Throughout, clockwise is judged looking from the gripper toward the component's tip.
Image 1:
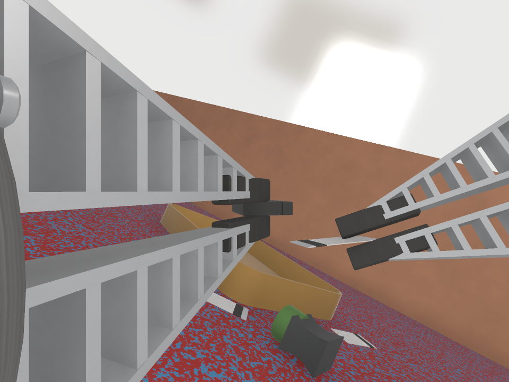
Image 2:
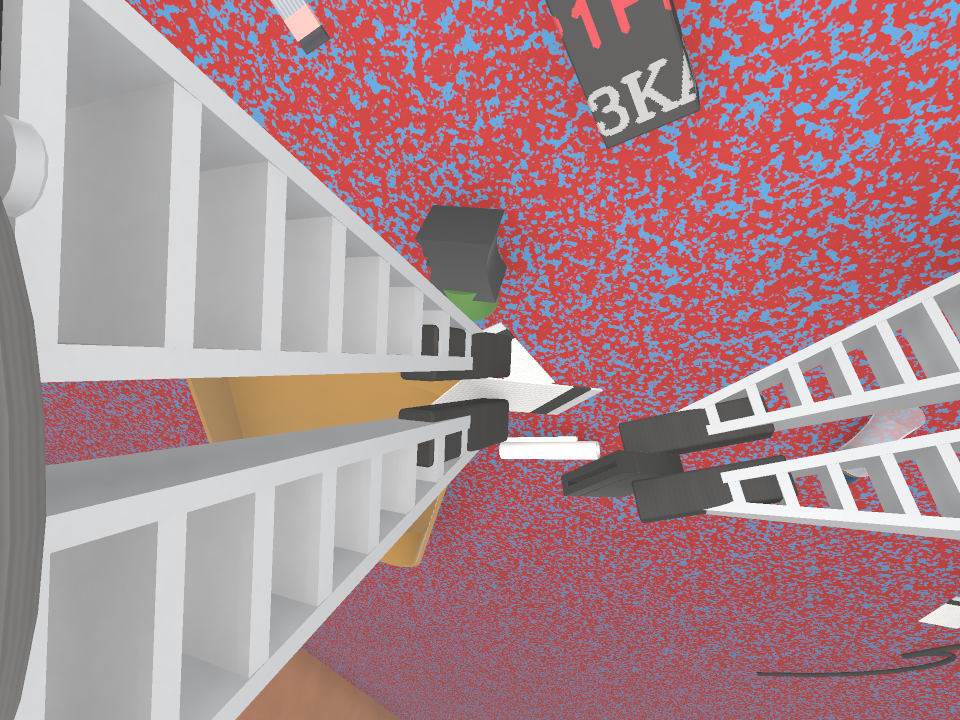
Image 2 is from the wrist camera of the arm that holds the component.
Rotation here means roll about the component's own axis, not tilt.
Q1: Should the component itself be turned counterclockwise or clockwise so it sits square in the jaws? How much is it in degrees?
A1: clockwise, 25°

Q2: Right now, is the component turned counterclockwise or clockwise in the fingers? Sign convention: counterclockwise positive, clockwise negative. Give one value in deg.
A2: +25
